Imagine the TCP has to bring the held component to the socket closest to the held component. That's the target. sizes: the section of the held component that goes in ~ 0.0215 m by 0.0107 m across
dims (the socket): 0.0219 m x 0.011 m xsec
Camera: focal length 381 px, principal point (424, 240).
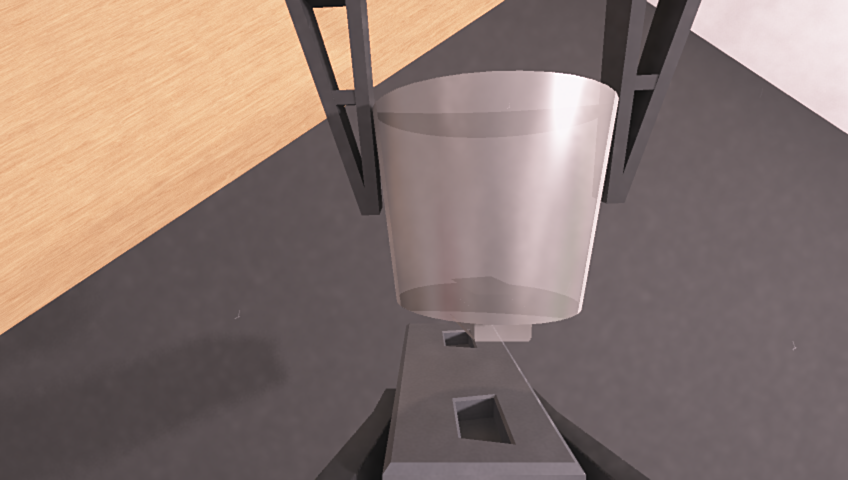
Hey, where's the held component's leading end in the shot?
(484, 327)
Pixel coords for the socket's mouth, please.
(479, 416)
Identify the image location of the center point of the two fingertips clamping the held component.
(489, 205)
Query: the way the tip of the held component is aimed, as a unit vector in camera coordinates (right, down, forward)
[-0.01, 1.00, 0.07]
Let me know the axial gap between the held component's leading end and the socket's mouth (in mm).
26.0 mm
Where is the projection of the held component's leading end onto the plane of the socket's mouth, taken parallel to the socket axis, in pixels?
(483, 443)
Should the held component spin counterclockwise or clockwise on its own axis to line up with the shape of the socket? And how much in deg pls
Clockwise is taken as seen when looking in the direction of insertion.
Clockwise, 11°
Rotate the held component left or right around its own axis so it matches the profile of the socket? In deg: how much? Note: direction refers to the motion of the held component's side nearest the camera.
Left, 11°
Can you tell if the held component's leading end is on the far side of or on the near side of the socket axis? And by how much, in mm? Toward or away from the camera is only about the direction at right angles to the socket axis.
Near side, 11.2 mm
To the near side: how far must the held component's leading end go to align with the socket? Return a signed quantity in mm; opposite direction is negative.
-11.2
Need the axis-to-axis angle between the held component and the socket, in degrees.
0°
